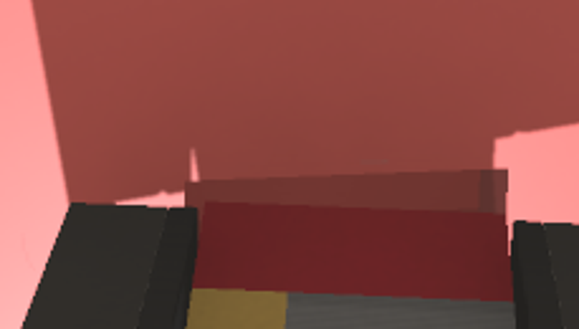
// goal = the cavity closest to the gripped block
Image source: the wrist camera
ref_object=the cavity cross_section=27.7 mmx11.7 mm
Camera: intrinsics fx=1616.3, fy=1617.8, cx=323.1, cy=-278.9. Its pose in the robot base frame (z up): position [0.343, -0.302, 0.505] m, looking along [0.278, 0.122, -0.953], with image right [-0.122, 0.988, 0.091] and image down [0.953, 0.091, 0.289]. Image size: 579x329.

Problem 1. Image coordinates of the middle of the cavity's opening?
(347, 234)
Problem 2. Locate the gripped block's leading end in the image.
(354, 241)
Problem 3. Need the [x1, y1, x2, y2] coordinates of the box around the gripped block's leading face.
[212, 201, 499, 281]
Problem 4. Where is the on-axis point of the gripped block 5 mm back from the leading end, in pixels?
(352, 288)
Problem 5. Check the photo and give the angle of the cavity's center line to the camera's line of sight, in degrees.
34.9°
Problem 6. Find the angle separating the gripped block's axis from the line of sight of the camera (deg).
44.9°
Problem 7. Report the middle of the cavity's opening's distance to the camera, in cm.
14.6 cm
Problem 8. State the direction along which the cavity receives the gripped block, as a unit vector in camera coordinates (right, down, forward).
[-0.09, -0.29, 0.95]
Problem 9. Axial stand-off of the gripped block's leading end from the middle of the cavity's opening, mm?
4.6 mm
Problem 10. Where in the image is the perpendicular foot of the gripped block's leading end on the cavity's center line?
(352, 266)
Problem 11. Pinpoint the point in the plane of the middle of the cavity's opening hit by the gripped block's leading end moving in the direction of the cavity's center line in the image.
(348, 210)
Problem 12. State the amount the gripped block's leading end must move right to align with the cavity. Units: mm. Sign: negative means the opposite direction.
-0.5
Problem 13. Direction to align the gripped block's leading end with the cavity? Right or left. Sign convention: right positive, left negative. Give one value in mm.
-0.5
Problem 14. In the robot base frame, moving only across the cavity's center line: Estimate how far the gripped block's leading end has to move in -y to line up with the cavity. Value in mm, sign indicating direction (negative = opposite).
-0.2
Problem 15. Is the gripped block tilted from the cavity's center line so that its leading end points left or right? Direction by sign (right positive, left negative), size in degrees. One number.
9.0
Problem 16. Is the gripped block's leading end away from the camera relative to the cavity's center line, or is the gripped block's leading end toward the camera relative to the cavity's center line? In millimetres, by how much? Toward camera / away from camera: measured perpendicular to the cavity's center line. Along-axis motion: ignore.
Toward, 2.3 mm
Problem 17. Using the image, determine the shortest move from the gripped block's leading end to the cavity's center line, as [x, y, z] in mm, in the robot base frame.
[2.4, 0.2, 0.0]
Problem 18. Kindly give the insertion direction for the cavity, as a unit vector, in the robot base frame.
[0.00, 0.00, -1.00]
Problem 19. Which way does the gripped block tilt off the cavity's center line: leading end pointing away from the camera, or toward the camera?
Toward
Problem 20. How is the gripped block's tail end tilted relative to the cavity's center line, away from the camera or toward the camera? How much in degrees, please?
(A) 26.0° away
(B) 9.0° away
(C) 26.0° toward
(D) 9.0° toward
B
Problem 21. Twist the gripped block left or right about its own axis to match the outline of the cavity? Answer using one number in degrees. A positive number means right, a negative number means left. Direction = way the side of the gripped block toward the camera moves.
0.1
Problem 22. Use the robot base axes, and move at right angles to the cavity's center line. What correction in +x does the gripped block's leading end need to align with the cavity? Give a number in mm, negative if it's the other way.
2.4
